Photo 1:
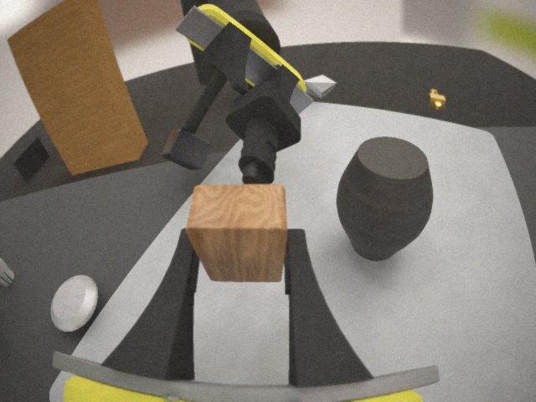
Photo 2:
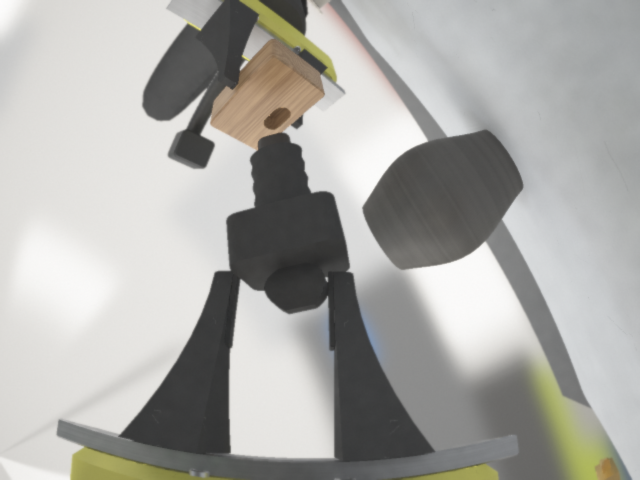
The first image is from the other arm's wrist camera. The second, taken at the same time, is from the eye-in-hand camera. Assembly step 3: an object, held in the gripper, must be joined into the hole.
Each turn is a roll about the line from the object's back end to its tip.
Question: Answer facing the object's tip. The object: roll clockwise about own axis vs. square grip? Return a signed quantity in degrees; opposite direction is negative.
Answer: +9

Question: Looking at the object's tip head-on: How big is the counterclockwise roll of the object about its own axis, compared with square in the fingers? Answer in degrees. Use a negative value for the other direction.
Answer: -9
